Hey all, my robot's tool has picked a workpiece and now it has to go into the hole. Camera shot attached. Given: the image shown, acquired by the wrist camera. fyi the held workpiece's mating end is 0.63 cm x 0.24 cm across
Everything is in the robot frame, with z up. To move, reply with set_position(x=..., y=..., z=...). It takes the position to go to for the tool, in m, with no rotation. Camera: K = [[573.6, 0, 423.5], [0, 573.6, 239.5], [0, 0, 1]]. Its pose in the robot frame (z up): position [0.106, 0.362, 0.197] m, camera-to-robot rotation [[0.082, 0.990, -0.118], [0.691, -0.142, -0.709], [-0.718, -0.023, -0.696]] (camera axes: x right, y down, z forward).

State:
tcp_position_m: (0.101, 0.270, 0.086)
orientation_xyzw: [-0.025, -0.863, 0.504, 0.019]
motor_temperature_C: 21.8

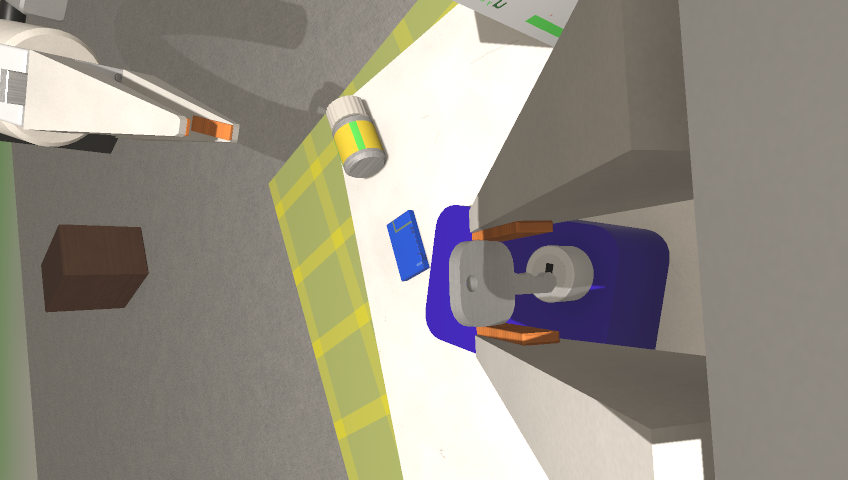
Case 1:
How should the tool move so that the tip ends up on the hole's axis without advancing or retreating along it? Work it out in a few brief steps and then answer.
Now at (0.101, 0.270, 0.086)
Move by (-0.003, -0.010, 0.000)
x: 0.101 - 0.003 = 0.098
y: 0.270 - 0.010 = 0.260
z: 0.086 + 0.000 = 0.086
Final answer: set_position(x=0.098, y=0.260, z=0.086)
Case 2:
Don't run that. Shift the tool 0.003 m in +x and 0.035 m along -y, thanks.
set_position(x=0.104, y=0.235, z=0.086)
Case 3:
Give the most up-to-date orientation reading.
[-0.025, -0.863, 0.504, 0.019]
